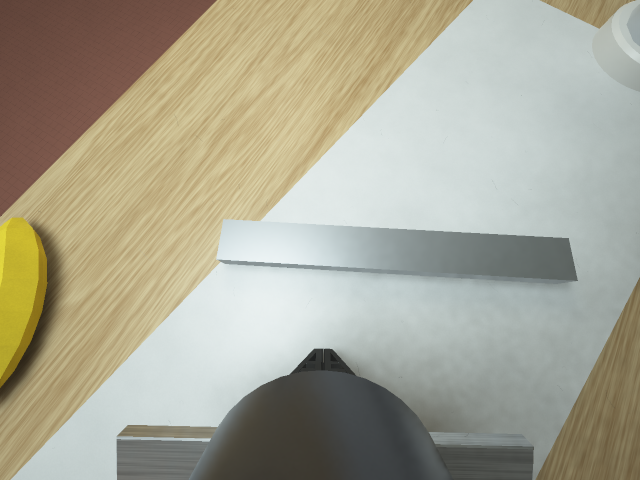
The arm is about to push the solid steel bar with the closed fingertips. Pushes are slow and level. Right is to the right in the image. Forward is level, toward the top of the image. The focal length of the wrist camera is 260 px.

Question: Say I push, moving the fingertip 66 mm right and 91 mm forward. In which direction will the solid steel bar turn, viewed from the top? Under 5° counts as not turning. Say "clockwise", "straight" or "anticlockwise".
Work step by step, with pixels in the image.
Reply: The push goes from (323, 352) to (413, 218).
In the image, it goes mostly up.
The center of mass is at (390, 251).
The push's line passes through the center of mass.
Pushing up, through the center of mass, slides it with almost no turn.
Answer: straight
